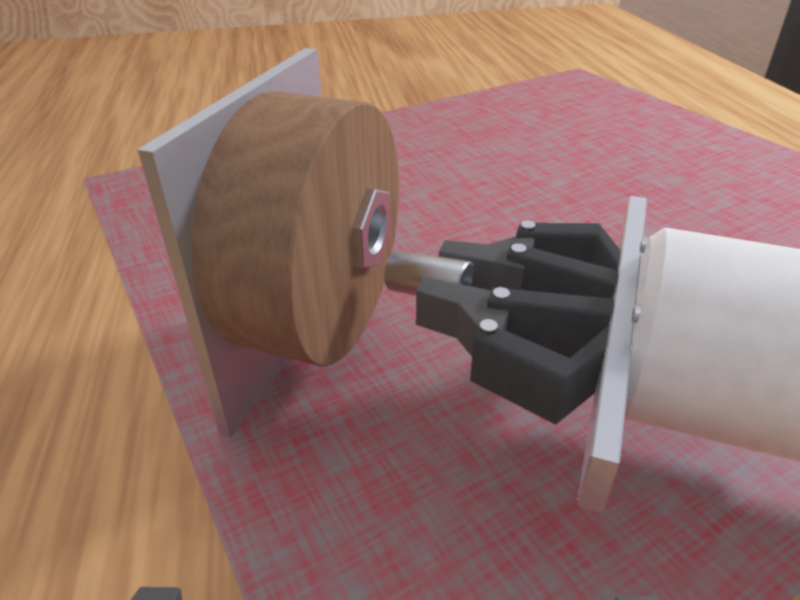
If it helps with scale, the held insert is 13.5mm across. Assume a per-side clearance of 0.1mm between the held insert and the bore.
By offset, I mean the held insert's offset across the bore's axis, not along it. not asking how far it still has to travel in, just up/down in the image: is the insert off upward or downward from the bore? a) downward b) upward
a
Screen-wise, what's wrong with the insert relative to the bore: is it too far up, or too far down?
It's too far down on the screen.
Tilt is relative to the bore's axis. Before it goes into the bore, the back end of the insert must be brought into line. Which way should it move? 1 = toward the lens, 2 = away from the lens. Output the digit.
2
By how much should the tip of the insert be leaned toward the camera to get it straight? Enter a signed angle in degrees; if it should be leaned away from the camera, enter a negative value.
11.5°
